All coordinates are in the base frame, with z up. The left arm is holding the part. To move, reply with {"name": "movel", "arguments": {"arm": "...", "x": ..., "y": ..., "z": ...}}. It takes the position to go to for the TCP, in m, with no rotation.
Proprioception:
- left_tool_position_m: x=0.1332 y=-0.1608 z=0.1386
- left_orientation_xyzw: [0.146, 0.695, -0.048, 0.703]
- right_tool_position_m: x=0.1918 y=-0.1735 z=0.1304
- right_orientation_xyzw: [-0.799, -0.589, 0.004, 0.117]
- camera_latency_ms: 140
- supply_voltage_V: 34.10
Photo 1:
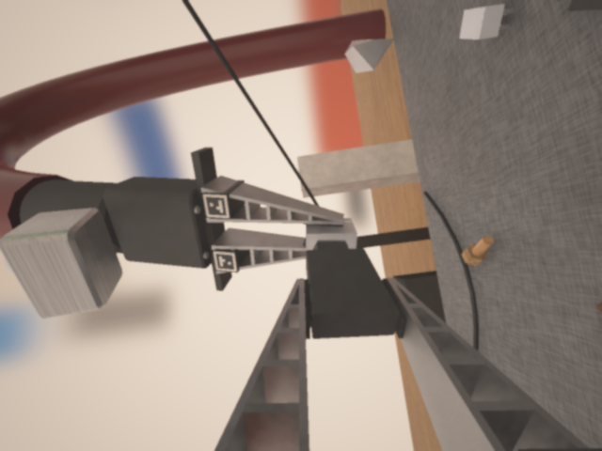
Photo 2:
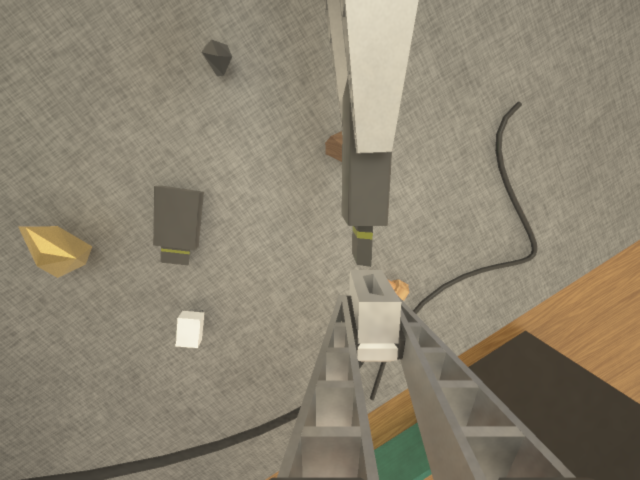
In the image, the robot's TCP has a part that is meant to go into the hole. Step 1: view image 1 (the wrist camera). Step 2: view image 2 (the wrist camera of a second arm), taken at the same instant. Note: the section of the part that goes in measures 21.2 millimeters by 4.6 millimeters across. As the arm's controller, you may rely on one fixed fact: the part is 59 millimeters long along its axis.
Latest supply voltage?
34.10 V
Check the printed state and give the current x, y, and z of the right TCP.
x=0.1918 y=-0.1735 z=0.1304
